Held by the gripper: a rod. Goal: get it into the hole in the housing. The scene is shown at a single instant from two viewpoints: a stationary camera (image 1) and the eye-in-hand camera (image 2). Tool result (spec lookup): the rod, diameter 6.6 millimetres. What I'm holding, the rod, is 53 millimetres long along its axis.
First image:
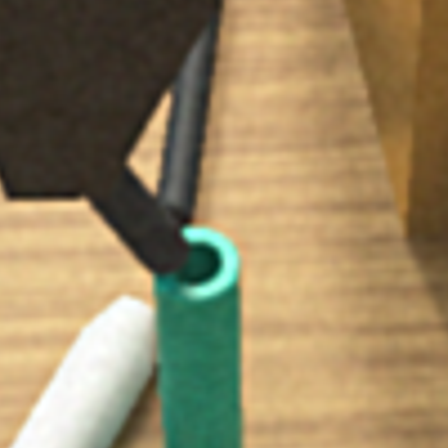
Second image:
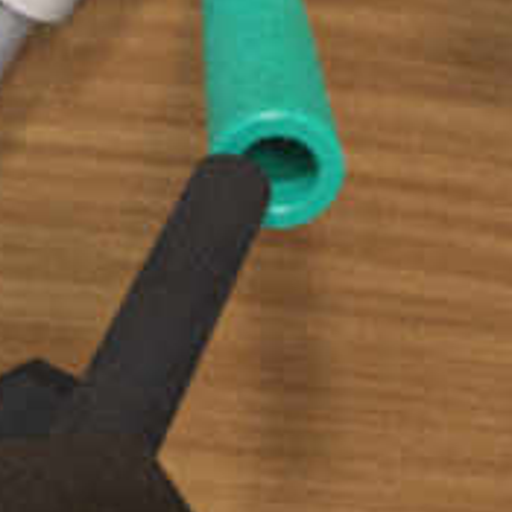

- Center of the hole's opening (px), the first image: (195, 262)
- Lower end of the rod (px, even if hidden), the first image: (166, 253)
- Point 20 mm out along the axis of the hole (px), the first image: (191, 163)
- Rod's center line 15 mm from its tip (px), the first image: (124, 202)
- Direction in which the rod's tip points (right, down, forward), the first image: [0.29, 0.50, 0.81]
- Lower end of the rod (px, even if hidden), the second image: (234, 182)
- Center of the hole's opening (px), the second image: (277, 174)
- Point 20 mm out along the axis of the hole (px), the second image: (296, 321)
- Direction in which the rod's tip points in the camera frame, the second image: [0.35, -0.74, 0.57]
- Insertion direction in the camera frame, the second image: [0.05, -0.69, 0.72]
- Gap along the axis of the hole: 2.2 mm
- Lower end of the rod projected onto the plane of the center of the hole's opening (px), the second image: (233, 169)
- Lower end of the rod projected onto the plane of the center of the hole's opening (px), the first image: (166, 263)

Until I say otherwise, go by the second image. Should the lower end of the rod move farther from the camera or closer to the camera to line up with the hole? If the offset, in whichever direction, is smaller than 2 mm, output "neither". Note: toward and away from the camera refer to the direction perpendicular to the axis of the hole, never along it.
neither

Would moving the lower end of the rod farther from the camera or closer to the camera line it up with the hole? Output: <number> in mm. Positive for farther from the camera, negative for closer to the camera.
0.8

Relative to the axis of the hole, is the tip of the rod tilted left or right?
Right

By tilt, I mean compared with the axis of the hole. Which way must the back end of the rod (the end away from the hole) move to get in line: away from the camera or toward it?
Toward it

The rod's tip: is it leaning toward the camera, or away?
toward
